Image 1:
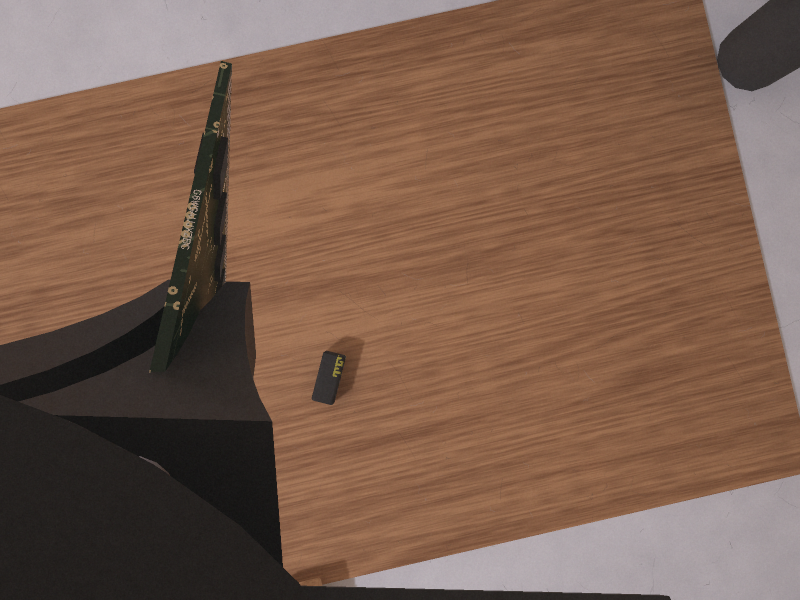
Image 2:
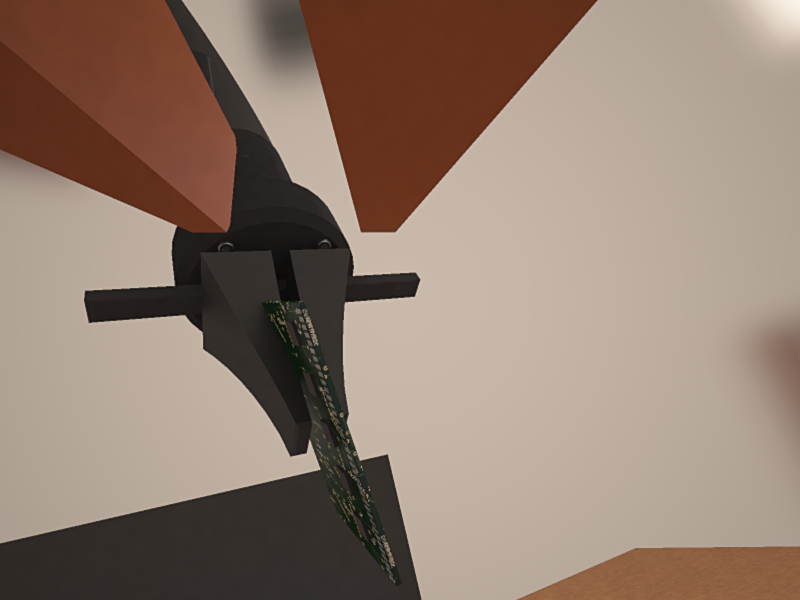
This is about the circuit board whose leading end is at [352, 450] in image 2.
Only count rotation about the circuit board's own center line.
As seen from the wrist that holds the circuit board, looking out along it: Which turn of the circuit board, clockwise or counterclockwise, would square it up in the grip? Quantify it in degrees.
counterclockwise, 15°
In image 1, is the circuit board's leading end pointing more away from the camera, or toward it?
away
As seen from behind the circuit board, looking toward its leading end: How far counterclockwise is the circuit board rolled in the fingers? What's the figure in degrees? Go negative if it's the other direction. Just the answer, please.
-15
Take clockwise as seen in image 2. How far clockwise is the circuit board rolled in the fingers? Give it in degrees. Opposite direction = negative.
-15
